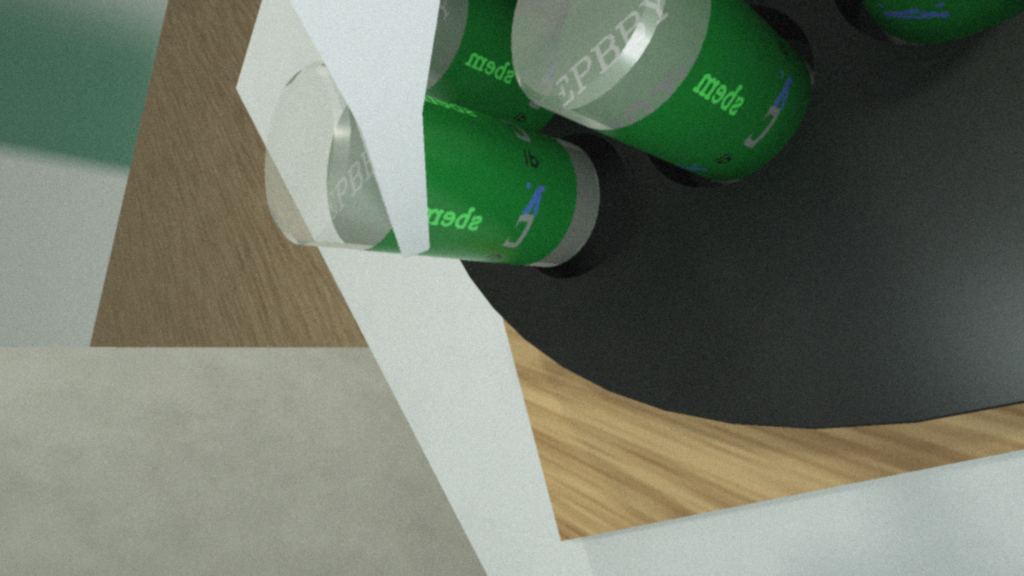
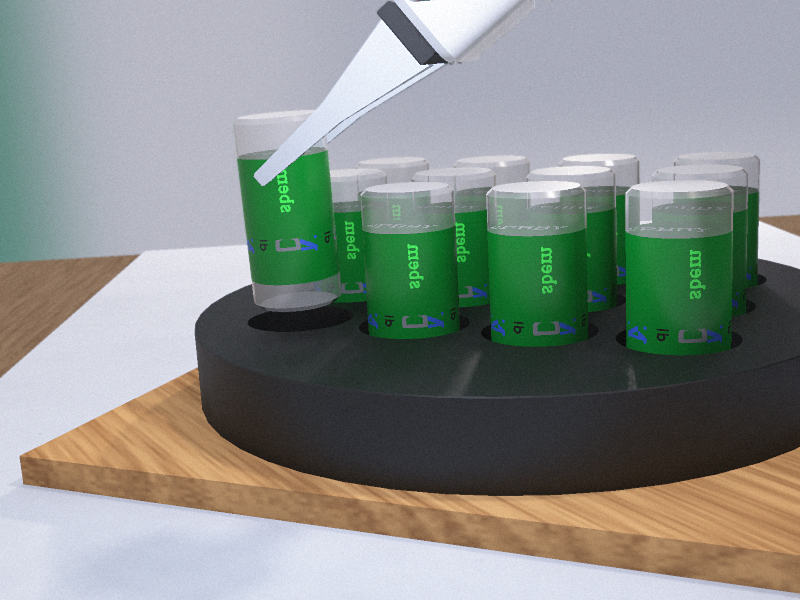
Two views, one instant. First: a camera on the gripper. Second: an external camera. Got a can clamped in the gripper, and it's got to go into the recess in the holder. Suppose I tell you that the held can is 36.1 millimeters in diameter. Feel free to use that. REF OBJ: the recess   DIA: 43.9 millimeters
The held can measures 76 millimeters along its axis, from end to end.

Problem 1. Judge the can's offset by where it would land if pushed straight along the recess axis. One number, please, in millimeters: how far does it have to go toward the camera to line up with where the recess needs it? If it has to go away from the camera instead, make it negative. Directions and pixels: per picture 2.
-2 mm
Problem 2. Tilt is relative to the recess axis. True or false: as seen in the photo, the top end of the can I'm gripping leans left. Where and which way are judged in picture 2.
True
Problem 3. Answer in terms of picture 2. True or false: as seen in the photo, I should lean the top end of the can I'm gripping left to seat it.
False
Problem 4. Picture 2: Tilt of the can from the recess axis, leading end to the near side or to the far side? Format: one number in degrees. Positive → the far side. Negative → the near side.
1
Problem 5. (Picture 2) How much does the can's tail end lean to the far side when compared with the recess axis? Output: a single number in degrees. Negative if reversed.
-1
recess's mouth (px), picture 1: (567,206)
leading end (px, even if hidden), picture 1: (553,205)
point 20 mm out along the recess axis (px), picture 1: (520,193)
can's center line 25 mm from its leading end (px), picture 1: (489,192)
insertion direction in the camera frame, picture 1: [0.72, 0.07, 0.69]
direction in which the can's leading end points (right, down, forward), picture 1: [0.72, 0.03, 0.69]
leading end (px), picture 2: (298,301)
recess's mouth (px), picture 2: (300,318)
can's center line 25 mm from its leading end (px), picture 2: (292,241)
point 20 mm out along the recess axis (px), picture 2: (296,271)
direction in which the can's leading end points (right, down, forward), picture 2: [0.08, 0.97, 0.25]
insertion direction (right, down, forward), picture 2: [0.05, 0.97, 0.22]
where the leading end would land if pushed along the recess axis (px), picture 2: (299,319)
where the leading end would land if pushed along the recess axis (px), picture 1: (570,209)
